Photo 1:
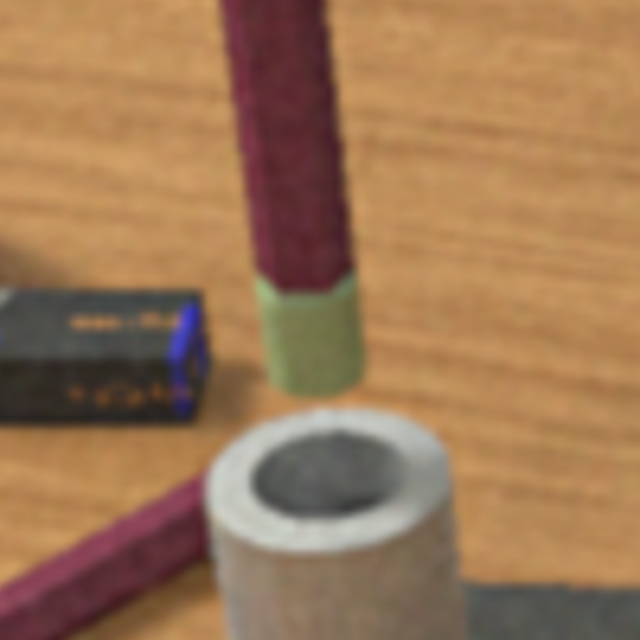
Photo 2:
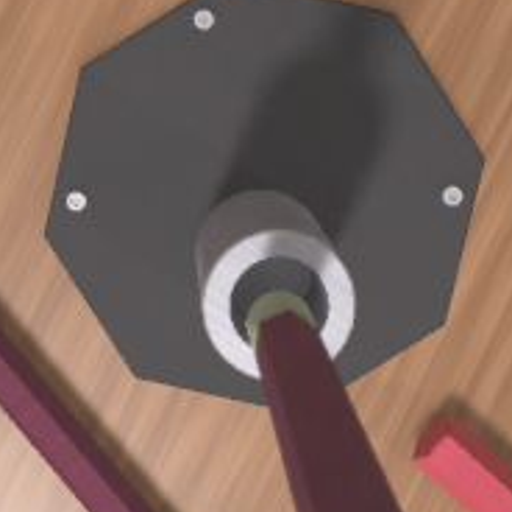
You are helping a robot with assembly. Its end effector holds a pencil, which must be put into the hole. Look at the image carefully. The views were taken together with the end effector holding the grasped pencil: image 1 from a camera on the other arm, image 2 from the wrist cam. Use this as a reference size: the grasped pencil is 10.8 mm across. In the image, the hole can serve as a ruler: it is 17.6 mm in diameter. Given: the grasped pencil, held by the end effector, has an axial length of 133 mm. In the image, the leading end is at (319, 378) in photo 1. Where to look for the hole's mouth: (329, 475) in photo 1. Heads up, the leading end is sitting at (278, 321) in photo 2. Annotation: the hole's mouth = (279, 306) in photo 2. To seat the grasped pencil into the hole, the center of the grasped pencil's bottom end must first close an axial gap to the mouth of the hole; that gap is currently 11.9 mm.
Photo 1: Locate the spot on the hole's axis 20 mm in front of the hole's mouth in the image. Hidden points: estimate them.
(310, 318)

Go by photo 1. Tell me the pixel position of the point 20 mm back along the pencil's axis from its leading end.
(299, 215)

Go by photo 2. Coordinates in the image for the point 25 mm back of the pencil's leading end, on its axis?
(293, 362)

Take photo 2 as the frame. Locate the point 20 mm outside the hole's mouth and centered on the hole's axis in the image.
(289, 335)

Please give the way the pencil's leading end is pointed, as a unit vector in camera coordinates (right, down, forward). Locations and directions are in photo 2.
[-0.01, -0.08, 1.00]

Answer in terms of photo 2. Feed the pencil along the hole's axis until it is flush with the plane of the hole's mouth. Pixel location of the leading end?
(273, 305)

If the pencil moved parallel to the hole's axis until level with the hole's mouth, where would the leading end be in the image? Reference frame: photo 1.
(330, 469)

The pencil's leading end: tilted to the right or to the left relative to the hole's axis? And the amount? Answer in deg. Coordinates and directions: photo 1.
0°

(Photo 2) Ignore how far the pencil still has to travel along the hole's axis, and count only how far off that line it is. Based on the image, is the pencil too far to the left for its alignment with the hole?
Yes
